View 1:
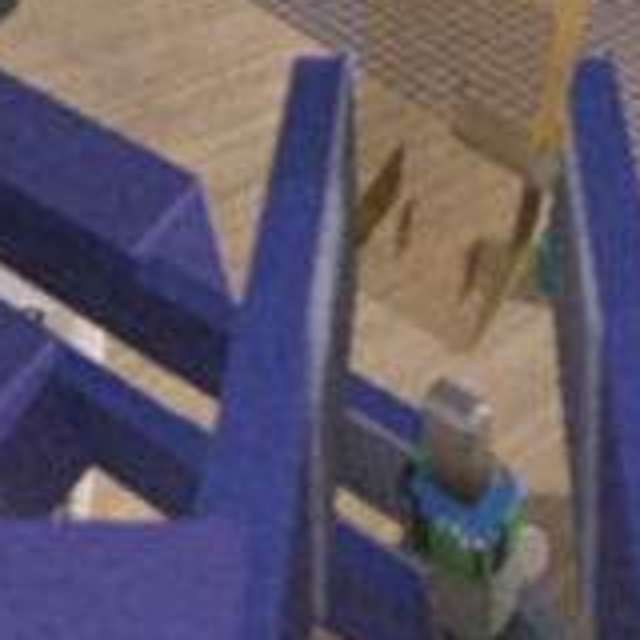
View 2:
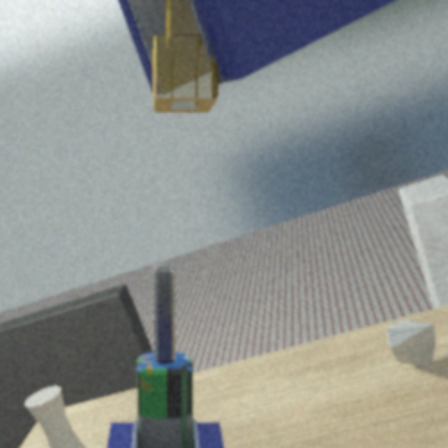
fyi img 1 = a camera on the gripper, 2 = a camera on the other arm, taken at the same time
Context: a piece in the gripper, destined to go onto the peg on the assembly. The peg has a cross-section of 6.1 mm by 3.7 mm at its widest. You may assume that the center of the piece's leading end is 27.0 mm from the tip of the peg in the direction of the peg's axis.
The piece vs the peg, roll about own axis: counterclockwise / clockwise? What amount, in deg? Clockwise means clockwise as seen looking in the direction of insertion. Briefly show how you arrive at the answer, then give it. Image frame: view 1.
Across its leading end, its midline runs from [372, 235] to [498, 312]
Matched to the peg, that would run from [374, 233] to [497, 315]
So it's rolled about 2° counterclockwise
=> 2 degrees counterclockwise

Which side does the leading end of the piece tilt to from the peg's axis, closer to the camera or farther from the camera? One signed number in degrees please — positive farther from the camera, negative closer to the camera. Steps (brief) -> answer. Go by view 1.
If it were straight, the piece would be seen about 33° from end-on
It's seen about 29° from end-on
Its back end leans 33 - 29 = 4° closer to the camera, so its leading end points farther from the camera
=> 4

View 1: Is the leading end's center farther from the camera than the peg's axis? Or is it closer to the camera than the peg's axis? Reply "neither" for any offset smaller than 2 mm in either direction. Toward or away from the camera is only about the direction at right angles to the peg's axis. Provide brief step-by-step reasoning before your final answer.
View 1: leading end at [434, 273], peg at [455, 399]
View 2: leading end at [184, 105], peg at [164, 264]
Let g be the gap along the axis, d the offset away from view 1's camera, and s the offset to the right in view 1
s ≈ -1.4 mm
In view 1 it looks 10.0 mm out along the axis: 0.48 g + 0.88 d + 0.01 s = 10.0
In view 2 it looks 26.8 mm out along the axis: 0.99 g - 0.09 d + 0.13 s = 26.8
Solving: g = 27.0 mm, d = -3.3 mm
=> Closer

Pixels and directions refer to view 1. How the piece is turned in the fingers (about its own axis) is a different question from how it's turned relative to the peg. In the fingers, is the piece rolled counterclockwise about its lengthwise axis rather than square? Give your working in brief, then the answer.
Across its leading end, its midline runs from [372, 235] to [498, 312]
Square in the fingers, that would run from [360, 269] to [508, 277]
So it's rolled about 31° clockwise
=> No

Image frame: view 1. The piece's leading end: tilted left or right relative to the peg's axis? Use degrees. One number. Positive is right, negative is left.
-6

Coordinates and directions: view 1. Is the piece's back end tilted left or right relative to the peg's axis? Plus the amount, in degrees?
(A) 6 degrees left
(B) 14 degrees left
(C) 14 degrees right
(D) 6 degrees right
D
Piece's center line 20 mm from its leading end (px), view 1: [454, 142]
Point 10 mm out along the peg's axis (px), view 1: [452, 344]
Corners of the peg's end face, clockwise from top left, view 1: [441, 379], [480, 403], [468, 421], [429, 396]
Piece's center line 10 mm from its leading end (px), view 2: [184, 45]
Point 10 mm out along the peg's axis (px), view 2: [163, 206]
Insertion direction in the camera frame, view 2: [0.01, 0.99, 0.16]
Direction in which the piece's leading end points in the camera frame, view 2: [0.00, 1.00, 0.03]
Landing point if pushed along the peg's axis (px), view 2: [184, 263]
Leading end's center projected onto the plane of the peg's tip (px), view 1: [442, 434]
